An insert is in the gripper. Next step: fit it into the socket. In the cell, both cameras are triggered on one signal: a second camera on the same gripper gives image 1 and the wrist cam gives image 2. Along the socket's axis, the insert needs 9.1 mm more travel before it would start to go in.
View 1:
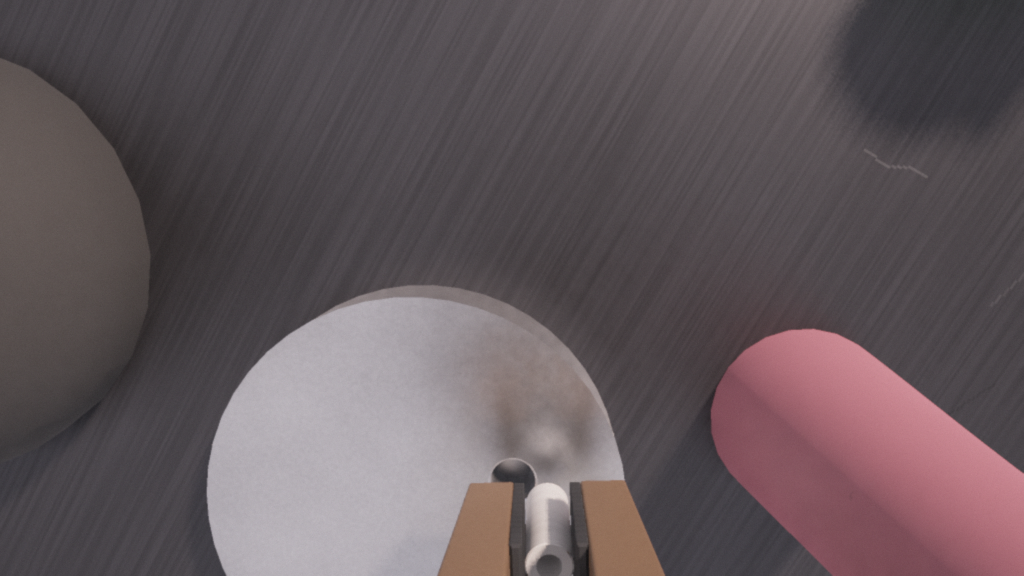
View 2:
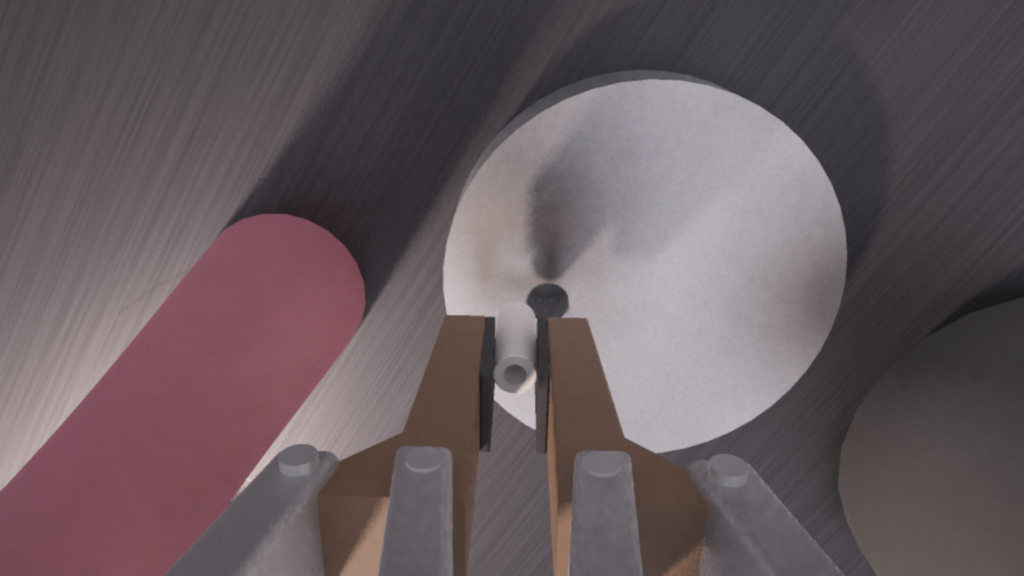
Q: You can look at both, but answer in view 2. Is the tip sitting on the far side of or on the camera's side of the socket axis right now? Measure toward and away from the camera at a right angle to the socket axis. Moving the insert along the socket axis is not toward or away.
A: camera's side
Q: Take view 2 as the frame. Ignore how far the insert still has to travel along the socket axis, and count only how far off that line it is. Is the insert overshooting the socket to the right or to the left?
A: left
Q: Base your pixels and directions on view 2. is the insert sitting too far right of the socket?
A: no
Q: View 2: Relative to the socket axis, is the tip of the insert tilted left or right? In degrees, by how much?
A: 0°
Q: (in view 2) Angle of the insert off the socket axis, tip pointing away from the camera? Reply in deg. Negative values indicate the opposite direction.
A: 0
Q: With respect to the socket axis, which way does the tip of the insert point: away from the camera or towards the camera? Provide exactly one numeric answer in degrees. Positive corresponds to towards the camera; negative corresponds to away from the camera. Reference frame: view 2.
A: 0
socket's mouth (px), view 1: (512, 481)
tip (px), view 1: (547, 502)
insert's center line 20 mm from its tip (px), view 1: (549, 557)
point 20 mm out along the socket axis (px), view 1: (508, 528)
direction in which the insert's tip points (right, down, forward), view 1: [0.03, -0.14, 0.99]
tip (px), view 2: (516, 319)
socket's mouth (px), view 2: (548, 303)
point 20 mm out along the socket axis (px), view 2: (551, 346)
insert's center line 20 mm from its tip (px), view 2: (515, 366)
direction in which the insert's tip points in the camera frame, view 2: [0.01, -0.38, 0.93]
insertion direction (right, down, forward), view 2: [0.01, -0.38, 0.93]
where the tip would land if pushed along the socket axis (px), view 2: (516, 301)
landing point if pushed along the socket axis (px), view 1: (546, 482)
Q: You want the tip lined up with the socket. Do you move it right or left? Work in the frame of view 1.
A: left
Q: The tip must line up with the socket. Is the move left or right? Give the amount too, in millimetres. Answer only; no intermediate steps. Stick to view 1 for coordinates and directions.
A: left, 6.6 mm
